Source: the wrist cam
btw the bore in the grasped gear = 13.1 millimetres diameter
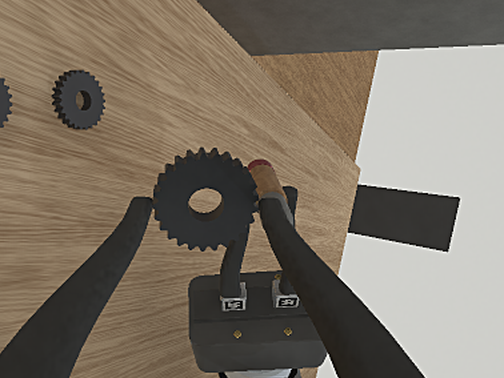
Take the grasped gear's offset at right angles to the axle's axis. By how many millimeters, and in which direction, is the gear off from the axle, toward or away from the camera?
18 mm toward the camera

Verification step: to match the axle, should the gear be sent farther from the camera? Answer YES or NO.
YES

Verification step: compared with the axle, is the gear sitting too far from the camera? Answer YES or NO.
NO

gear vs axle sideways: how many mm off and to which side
26 mm, left

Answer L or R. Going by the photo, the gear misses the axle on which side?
L

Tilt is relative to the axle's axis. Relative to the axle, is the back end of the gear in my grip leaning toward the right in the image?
Yes

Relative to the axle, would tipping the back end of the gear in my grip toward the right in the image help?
No

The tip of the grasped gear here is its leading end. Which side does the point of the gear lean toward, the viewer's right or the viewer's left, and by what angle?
The viewer's left, 5°
